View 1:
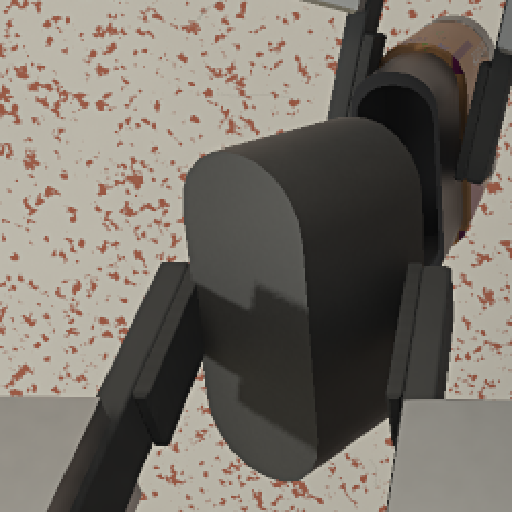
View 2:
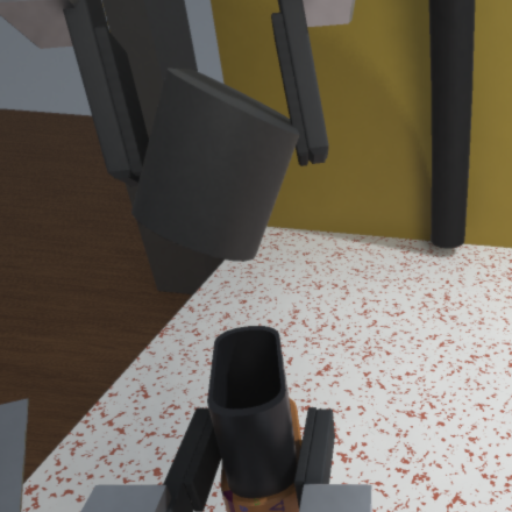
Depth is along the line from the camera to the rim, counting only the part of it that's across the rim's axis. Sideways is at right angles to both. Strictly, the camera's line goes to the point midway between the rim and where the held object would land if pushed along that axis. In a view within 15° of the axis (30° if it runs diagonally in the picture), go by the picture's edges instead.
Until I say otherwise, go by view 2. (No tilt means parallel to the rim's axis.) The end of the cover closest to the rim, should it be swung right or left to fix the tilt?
It should be swung right.

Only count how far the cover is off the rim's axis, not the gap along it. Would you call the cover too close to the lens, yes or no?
No

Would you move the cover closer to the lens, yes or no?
Yes

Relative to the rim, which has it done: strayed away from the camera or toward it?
away

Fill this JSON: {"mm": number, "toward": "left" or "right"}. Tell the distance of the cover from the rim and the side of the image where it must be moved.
{"mm": 3, "toward": "right"}

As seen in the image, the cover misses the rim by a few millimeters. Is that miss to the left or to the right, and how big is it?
To the left, 3 mm
